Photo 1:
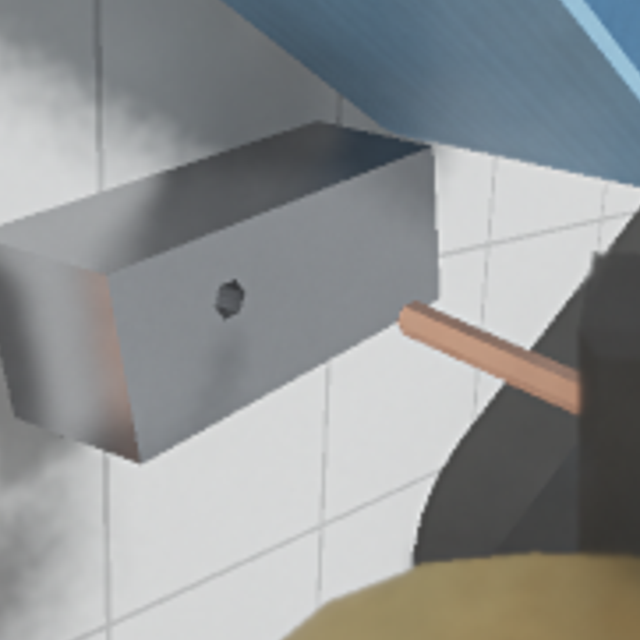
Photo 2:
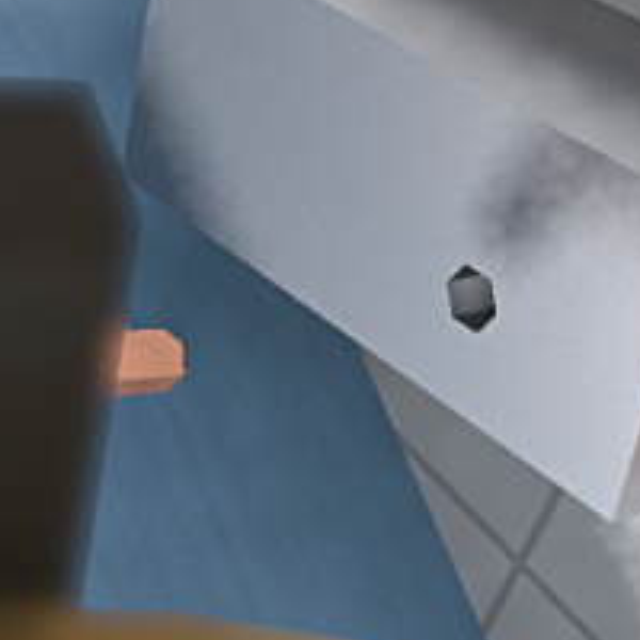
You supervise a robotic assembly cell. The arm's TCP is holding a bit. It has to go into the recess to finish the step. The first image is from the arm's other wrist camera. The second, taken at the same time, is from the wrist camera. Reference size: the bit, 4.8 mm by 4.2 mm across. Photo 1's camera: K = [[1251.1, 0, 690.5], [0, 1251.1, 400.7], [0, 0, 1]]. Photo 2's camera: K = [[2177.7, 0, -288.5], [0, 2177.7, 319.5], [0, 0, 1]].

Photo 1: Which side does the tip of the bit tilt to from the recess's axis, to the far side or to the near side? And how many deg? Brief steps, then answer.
If it were straight, the bit would be seen about 55° from end-on
It's seen about 59° from end-on
Its rear end leans 59 - 55 = 4° to the far side, so its tip points to the near side
=> 4° to the near side
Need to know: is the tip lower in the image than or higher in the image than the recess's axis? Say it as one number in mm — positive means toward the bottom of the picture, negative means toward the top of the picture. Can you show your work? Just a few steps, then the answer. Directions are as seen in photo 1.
Tip at [407, 316], recess at [229, 299]
Gap along the axis ≈ 26.2 mm
Pushed straight in, it lands at [251, 272]
Its miss has a component of 32.3 px toward the top of the picture
Scale that way ≈ 7.41 px/mm
Offset = 32.3 / 7.41 = 4.4 mm
=> -4.4
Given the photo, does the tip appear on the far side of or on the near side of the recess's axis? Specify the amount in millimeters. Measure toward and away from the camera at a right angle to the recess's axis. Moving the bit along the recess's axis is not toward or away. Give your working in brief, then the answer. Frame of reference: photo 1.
Photo 1: tip at [407, 316], recess at [229, 299]
Photo 2: tip at [167, 359], recess at [471, 298]
Let g be the gap along the axis, d the offset away from photo 1's camera, and s the offset downward in photo 1
s ≈ -4.4 mm
In photo 1 it looks 20.9 mm out along the axis: 0.74 g + 0.68 d + 0.01 s = 20.9
In photo 2 it looks -0.8 mm across the axis (down is positive): -0.93 d - 0.35 s = -0.8
Solving: g = 26.0 mm, d = 2.5 mm
=> 2.5 mm to the far side
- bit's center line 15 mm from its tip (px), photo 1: [504, 360]
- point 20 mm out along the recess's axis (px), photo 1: [347, 334]
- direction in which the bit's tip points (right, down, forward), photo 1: [-0.87, -0.38, 0.30]
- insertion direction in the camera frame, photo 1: [-0.89, -0.26, 0.37]
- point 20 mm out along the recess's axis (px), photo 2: [273, 345]
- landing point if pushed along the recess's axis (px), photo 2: [426, 299]
